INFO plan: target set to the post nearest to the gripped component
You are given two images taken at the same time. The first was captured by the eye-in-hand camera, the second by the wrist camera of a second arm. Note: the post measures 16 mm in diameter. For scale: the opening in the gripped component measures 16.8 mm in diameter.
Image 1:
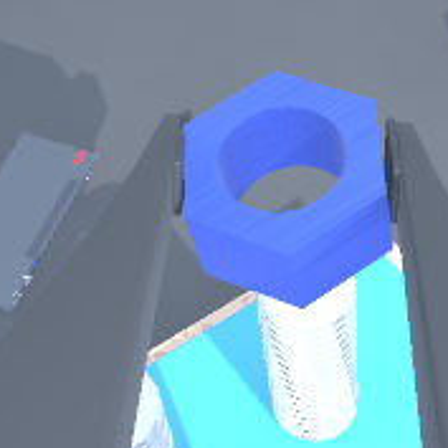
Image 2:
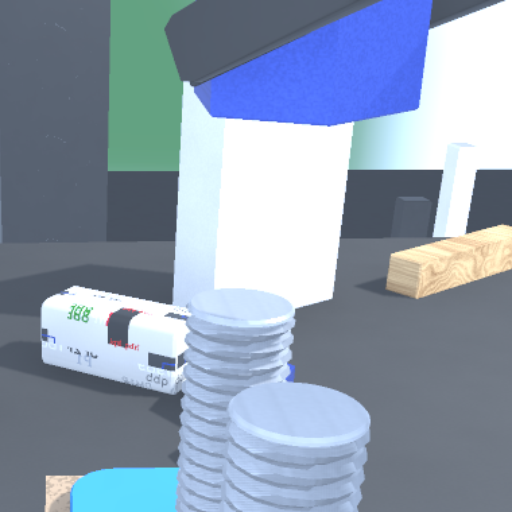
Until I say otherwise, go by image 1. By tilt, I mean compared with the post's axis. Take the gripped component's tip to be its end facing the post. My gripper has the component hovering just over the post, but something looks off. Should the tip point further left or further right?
Further left.
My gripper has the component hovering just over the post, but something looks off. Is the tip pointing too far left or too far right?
Too far right.
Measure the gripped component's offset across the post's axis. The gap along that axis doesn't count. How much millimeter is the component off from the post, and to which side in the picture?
0.7 mm to the left
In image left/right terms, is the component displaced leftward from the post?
Yes
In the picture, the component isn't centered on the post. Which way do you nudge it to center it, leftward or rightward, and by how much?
Rightward, 0.7 mm
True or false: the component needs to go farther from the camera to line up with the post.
True
